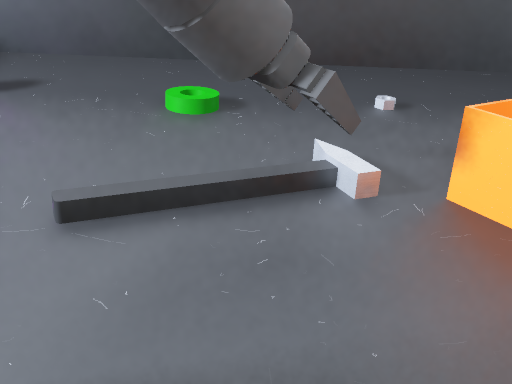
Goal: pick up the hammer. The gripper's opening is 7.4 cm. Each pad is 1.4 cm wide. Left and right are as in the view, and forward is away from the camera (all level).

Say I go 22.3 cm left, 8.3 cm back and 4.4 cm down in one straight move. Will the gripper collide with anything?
No.
